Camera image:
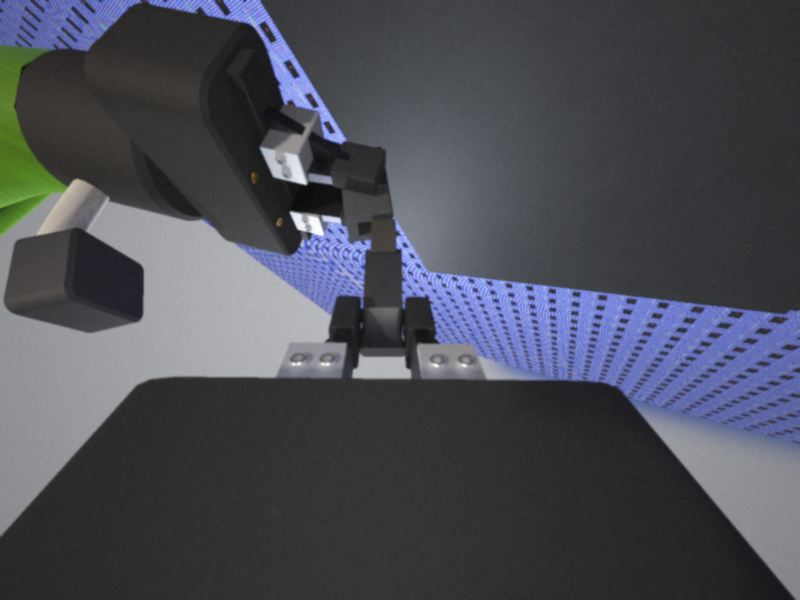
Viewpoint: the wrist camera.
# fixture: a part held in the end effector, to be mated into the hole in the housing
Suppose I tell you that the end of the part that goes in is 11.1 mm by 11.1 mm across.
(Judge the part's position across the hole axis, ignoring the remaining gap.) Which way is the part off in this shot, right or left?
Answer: It's off to the right.

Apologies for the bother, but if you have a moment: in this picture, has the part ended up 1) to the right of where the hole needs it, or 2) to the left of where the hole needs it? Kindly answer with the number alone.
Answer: 1

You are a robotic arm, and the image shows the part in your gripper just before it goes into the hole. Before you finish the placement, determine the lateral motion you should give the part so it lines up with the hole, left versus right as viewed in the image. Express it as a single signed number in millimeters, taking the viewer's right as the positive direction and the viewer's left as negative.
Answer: -7.0 mm

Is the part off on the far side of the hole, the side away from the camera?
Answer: No

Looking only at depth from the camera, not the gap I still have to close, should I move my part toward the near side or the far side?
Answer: Toward the far side.

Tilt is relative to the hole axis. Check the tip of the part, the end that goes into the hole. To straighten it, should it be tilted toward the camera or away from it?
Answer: Toward the camera

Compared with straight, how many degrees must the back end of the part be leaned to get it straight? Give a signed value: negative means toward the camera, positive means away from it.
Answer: +2°

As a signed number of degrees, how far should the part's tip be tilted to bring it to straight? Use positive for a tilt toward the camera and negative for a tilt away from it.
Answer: +2°

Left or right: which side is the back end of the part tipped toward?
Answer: Left

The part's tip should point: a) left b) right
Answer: a

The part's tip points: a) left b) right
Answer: b
